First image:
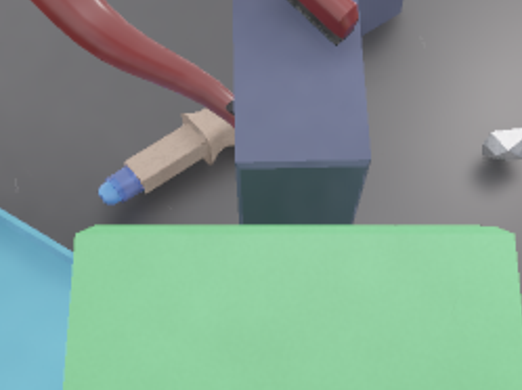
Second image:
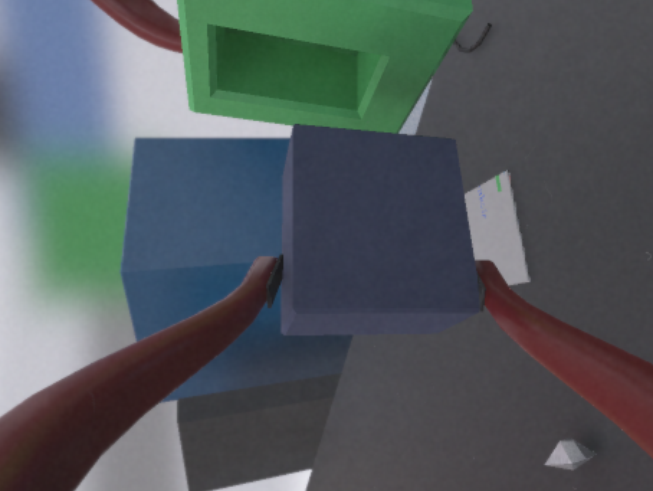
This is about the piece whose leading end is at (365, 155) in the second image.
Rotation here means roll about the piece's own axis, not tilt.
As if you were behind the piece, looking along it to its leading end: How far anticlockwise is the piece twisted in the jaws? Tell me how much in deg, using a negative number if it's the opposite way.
-13.5

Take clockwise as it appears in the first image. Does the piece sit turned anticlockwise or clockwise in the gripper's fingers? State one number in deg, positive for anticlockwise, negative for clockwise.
13.5

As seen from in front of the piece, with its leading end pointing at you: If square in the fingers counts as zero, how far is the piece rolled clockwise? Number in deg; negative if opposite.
-13.5

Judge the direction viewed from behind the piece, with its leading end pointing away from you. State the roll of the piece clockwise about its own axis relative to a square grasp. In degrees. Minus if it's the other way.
13.5
